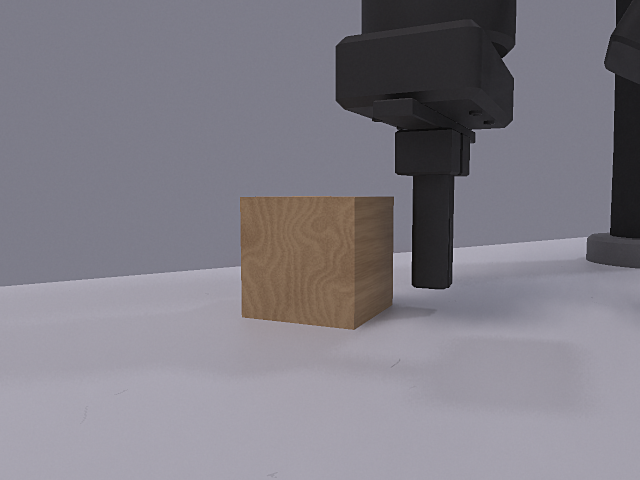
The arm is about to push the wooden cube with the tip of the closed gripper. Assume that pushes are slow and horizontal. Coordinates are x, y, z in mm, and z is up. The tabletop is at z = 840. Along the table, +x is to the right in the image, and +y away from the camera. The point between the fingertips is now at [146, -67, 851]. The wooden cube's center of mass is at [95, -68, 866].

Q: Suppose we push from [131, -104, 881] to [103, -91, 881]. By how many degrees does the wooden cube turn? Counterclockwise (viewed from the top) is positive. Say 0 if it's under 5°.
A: -15
